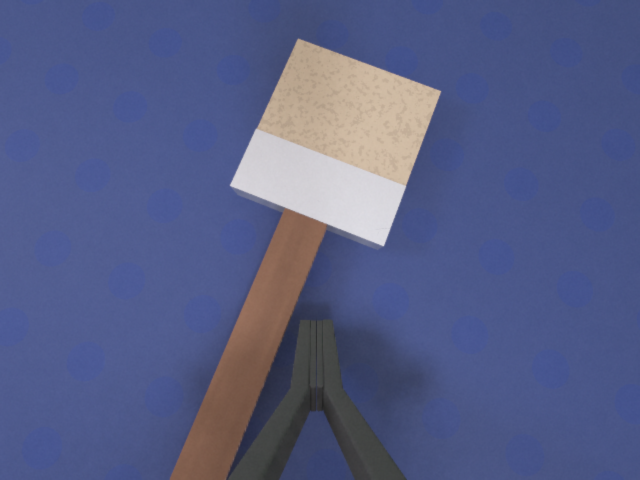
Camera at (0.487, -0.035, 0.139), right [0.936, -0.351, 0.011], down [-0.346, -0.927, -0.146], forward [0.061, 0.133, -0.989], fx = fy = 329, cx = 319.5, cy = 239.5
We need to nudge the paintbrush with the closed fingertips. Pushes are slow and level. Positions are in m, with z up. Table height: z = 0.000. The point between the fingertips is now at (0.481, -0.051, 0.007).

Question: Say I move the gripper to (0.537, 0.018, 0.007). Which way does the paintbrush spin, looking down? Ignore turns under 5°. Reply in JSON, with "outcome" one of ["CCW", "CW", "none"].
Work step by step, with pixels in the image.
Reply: The push goes from (316, 332) to (381, 131).
In the image, it goes mostly up.
The center of mass is at (310, 209).
The push's line passes right of the center of mass.
Pushing up, right of the center of mass, turns it counterclockwise.
Answer: {"outcome": "CCW"}

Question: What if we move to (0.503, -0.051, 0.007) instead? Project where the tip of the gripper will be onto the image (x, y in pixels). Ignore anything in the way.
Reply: (366, 312)

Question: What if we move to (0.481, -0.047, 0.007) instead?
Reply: (313, 322)
